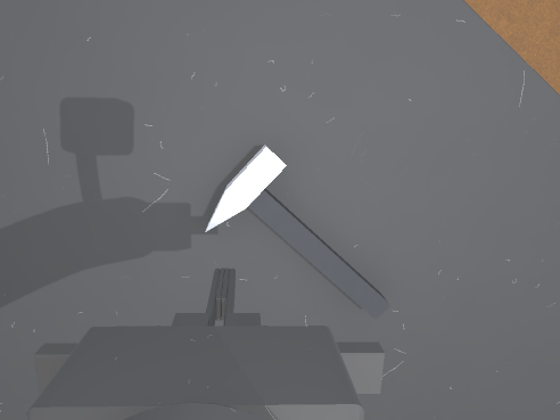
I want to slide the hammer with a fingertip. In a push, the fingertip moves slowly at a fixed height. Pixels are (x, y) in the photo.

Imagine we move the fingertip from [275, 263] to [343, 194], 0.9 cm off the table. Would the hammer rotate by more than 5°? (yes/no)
yes
